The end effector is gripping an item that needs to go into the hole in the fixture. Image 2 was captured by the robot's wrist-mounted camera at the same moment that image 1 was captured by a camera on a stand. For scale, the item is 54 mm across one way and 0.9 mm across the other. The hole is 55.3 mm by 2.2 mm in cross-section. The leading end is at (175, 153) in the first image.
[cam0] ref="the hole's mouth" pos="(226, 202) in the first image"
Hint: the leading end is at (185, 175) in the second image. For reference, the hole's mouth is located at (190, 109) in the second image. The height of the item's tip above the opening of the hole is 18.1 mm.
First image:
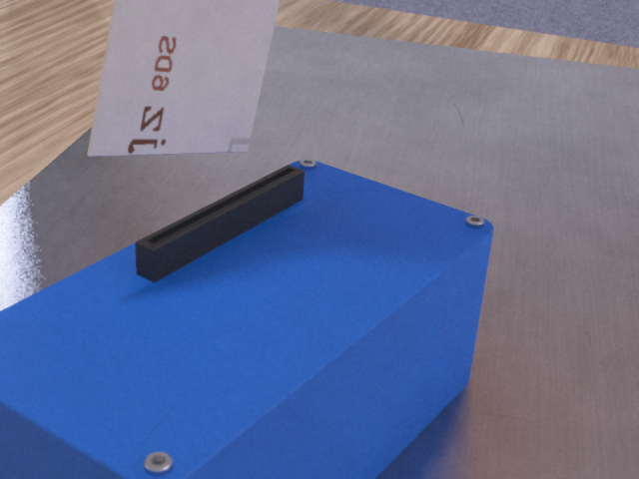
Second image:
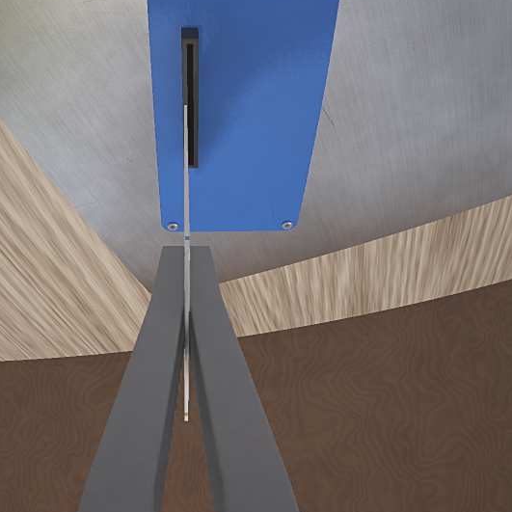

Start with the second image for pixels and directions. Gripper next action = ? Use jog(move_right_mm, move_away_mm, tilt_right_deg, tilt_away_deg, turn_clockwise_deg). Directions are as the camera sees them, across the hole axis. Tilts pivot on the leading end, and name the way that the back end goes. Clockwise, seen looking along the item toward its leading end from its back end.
jog(2.1, -16.5, 0, 16, -1)
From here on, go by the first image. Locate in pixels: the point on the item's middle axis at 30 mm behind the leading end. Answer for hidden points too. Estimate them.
(200, 25)
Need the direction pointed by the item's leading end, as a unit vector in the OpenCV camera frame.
[-0.23, 0.94, 0.24]
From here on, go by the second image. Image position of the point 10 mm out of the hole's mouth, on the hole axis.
(190, 126)
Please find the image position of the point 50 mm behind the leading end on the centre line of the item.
(186, 256)
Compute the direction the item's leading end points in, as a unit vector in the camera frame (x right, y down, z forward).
[0.00, -0.47, 0.88]
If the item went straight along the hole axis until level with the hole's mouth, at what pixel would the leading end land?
(185, 144)
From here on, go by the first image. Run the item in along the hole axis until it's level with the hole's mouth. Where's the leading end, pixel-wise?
(176, 222)
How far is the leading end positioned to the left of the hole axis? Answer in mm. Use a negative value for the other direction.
12
